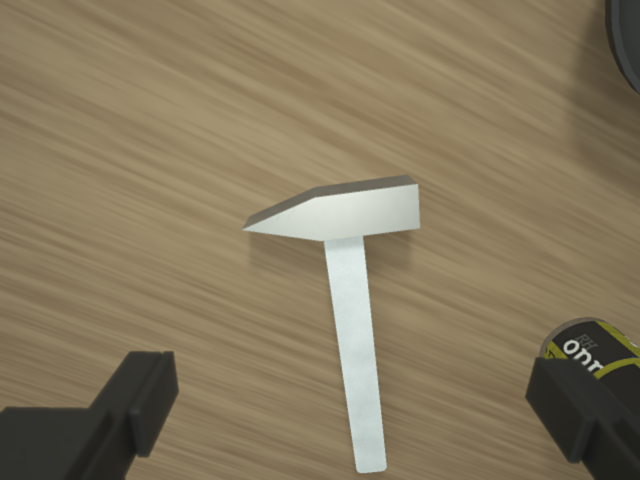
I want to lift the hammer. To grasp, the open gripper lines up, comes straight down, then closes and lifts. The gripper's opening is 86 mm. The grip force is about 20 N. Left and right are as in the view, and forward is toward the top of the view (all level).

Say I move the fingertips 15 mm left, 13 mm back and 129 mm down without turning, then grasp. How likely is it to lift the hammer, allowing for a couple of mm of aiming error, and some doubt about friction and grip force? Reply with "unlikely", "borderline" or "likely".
borderline

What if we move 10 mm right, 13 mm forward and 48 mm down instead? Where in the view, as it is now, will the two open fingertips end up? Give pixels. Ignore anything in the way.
[248, 247] and [494, 252]
